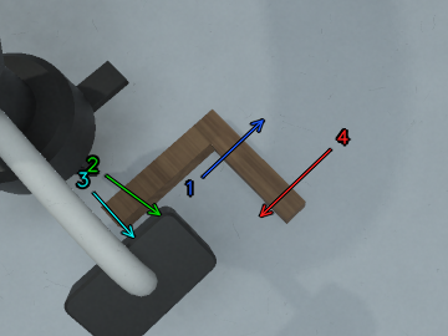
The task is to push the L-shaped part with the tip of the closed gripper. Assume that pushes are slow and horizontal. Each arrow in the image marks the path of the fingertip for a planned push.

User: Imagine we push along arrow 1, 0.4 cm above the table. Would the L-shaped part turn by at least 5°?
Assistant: No
